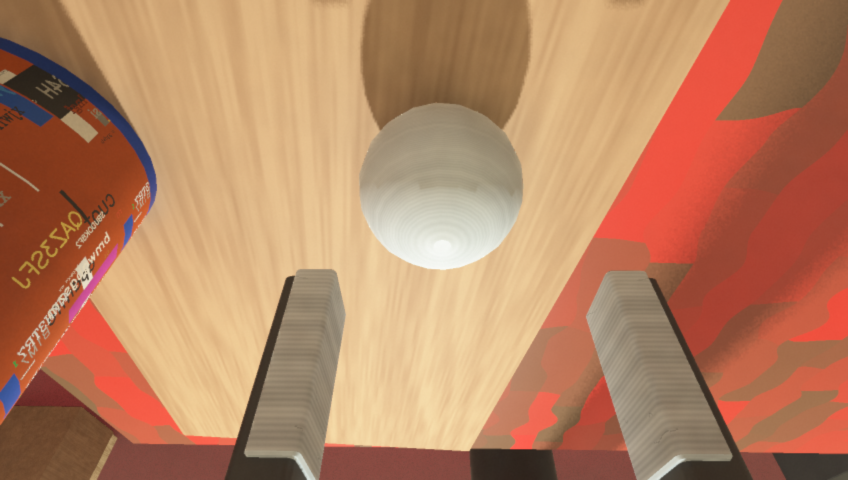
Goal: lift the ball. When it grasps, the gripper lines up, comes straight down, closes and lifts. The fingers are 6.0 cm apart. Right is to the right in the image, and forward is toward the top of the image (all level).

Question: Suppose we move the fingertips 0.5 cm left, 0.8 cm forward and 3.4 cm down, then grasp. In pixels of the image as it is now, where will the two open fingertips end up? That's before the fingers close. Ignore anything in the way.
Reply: (336, 180) and (549, 181)

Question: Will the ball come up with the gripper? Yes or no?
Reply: Yes
